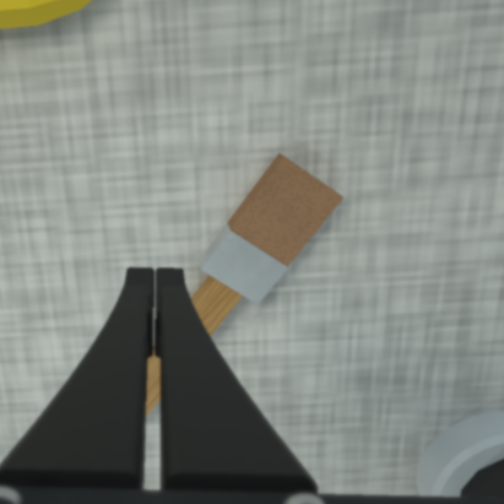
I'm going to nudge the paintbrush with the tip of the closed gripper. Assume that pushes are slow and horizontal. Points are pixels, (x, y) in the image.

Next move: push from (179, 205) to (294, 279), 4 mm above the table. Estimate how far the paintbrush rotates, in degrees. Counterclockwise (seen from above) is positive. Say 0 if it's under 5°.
-33
